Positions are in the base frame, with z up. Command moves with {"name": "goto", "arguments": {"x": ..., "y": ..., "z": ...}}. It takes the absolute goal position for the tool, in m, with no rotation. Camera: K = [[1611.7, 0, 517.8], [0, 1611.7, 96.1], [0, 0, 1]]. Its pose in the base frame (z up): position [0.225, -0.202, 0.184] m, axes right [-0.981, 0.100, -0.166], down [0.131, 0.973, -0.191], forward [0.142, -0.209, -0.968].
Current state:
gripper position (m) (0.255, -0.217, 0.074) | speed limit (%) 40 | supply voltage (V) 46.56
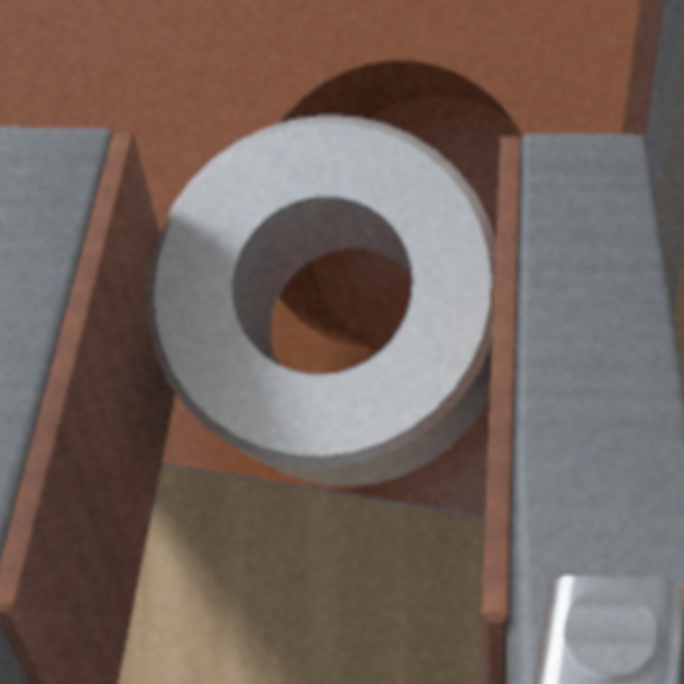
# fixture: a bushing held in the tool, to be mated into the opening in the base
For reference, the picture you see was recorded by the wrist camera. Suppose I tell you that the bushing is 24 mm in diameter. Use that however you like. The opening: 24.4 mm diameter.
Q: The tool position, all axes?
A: (0.255, -0.217, 0.074)

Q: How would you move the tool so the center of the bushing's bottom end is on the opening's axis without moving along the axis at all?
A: {"name": "goto", "arguments": {"x": 0.253, "y": -0.227, "z": 0.074}}
